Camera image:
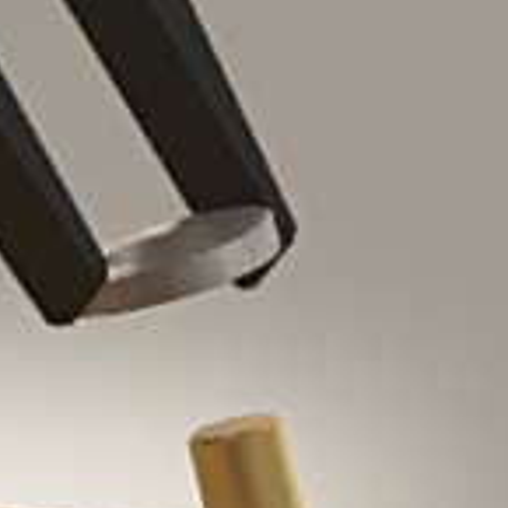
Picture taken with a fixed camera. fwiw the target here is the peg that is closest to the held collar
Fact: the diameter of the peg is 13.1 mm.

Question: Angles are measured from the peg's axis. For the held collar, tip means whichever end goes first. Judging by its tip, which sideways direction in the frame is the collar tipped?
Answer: Right
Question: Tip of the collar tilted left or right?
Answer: Right
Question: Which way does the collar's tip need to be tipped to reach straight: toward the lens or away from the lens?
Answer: Toward the lens, by 3°.
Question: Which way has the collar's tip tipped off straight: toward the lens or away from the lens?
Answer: Away from the lens, by 3°.
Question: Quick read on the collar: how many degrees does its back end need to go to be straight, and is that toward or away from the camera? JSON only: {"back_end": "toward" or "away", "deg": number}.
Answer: {"back_end": "away", "deg": 3}
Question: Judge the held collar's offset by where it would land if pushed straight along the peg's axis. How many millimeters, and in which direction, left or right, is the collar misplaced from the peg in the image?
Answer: 3.5 mm, left
